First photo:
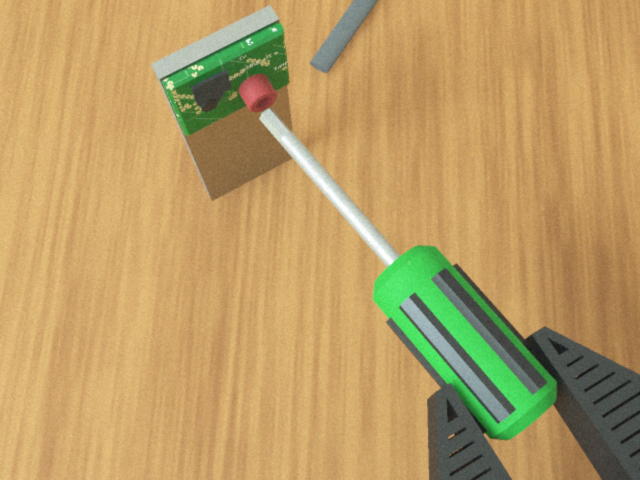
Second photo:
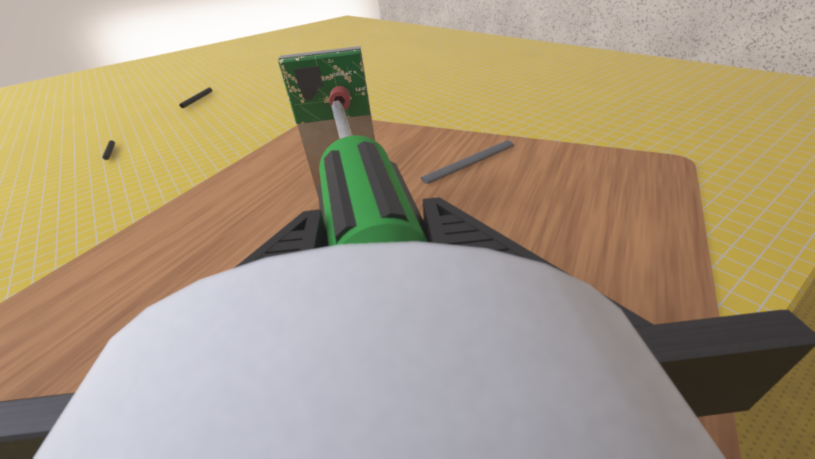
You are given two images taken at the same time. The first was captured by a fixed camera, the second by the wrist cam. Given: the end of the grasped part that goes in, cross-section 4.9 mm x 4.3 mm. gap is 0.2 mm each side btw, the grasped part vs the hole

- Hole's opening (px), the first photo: (263, 102)
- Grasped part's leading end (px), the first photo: (265, 113)
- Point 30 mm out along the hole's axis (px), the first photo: (315, 185)
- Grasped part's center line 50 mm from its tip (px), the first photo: (375, 240)
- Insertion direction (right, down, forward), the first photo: [-0.50, -0.82, 0.28]
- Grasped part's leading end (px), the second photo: (337, 105)
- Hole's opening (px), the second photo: (339, 101)
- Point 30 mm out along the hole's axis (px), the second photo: (335, 127)
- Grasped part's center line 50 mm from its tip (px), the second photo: (350, 153)
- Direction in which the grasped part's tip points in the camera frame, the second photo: [-0.24, -0.58, 0.77]
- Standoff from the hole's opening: 3.0 mm
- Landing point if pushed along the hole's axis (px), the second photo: (337, 103)
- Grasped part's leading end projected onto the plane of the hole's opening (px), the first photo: (260, 105)

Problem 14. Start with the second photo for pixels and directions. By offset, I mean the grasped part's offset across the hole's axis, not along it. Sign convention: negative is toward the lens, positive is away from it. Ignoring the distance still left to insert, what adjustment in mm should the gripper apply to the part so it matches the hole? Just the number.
-1.1

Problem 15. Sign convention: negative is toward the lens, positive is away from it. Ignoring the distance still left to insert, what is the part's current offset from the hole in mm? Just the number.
1.1

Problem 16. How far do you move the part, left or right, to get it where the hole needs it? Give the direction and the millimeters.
0.8 mm right

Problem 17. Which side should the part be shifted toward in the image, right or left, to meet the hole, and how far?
Right, 0.8 mm

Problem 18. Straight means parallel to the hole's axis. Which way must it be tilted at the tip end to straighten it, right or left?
right

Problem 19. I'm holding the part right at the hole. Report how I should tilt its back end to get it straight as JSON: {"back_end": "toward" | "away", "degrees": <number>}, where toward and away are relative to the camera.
{"back_end": "away", "degrees": 3}

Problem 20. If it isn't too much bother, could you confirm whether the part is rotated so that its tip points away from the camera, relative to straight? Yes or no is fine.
Yes

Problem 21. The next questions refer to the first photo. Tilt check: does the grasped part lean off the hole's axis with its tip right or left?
Left
